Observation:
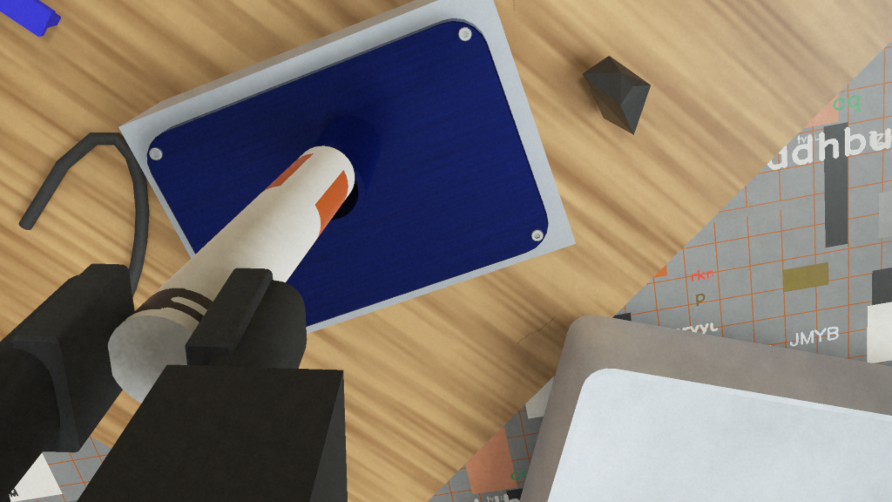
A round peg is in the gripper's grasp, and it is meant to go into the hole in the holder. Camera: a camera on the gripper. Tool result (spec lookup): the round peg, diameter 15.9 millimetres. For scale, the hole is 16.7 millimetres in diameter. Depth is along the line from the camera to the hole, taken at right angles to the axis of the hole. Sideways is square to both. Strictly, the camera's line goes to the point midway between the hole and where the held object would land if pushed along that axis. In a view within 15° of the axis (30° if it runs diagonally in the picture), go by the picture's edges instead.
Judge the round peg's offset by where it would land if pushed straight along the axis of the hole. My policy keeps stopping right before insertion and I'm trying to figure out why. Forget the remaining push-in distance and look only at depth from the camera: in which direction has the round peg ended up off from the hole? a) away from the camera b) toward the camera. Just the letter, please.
b
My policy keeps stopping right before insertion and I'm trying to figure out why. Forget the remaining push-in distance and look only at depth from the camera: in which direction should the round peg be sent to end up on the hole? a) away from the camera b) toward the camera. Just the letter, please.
a
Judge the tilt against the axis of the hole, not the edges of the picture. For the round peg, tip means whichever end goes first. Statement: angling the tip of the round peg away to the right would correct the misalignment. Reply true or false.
false
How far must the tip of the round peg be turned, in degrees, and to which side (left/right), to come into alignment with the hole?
5 degrees, left
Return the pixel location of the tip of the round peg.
(325, 175)
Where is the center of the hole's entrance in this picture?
(328, 191)
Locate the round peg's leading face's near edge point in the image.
(337, 150)
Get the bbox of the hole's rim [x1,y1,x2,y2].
[297, 162, 358, 219]
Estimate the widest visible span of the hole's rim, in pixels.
62 px
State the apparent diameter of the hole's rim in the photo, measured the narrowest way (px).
56 px
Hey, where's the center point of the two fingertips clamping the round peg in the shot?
(187, 316)
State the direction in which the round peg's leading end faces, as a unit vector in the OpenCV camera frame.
[0.10, -0.37, 0.92]
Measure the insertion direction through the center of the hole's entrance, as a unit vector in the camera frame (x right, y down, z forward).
[0.02, -0.39, 0.92]
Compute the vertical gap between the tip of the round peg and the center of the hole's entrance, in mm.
5.1 mm
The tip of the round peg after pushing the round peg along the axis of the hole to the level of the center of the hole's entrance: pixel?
(328, 169)
